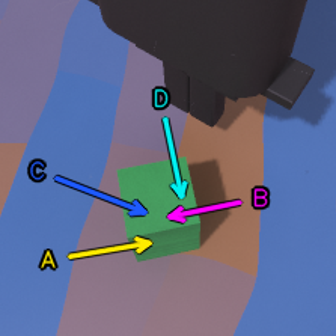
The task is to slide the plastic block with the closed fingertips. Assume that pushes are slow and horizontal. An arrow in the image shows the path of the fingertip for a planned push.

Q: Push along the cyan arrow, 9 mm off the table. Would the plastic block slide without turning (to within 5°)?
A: No
